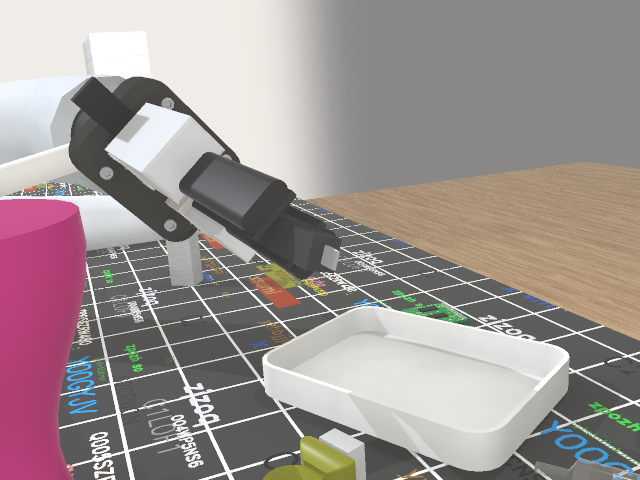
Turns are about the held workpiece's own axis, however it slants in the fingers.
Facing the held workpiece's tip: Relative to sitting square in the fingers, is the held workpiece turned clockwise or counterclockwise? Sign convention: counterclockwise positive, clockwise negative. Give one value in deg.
+31

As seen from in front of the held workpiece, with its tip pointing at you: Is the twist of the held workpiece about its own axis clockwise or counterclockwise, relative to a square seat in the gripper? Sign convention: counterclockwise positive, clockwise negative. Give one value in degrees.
+31

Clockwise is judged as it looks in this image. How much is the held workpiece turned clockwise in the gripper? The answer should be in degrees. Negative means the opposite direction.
-31
